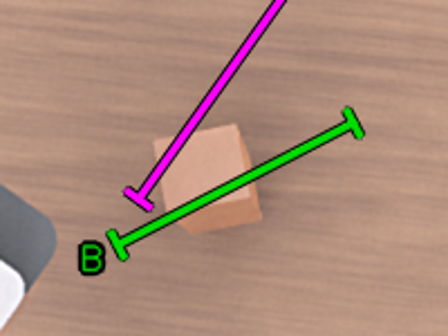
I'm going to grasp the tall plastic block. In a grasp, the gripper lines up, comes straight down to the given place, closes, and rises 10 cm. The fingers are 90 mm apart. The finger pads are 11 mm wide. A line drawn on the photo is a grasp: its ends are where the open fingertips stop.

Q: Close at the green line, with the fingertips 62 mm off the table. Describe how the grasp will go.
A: It's held firmly, and lifts cleanly.
